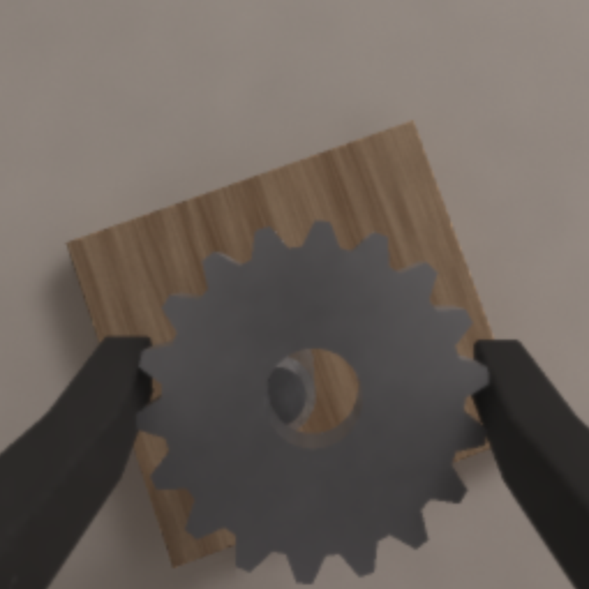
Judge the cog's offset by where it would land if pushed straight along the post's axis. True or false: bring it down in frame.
True
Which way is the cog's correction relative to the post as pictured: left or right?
Left
